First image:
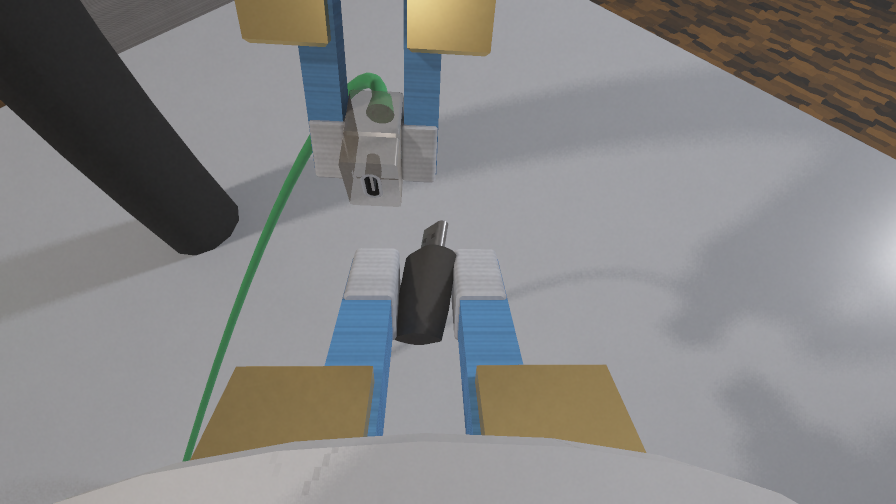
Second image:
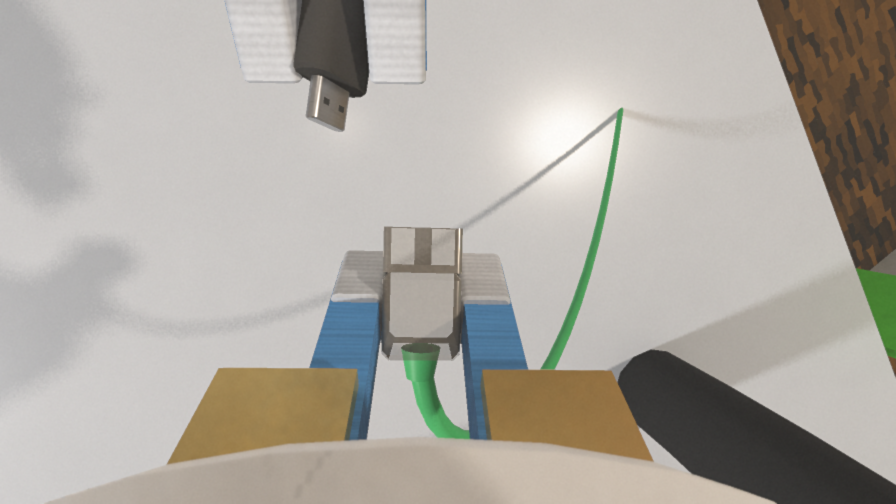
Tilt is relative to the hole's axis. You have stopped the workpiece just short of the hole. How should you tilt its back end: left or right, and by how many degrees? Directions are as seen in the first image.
Right, 7°

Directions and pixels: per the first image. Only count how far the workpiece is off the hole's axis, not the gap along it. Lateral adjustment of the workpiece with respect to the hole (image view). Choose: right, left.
Left

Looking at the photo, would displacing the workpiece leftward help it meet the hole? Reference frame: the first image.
Yes

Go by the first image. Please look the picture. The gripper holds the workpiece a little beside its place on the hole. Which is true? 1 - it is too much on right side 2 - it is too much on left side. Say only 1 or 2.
1

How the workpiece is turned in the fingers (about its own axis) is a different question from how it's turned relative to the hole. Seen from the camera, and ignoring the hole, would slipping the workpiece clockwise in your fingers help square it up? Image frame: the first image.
No

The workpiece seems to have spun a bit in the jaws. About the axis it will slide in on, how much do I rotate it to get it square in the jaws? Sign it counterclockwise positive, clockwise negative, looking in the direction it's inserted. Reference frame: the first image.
29°

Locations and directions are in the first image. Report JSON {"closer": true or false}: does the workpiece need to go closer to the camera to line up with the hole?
{"closer": false}

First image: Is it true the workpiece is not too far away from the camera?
Yes

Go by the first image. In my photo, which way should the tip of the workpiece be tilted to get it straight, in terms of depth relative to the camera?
Away from the camera

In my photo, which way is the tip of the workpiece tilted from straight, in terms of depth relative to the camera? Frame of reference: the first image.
Toward the camera

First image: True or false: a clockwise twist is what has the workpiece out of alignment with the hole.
True

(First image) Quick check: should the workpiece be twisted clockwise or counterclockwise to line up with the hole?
counterclockwise
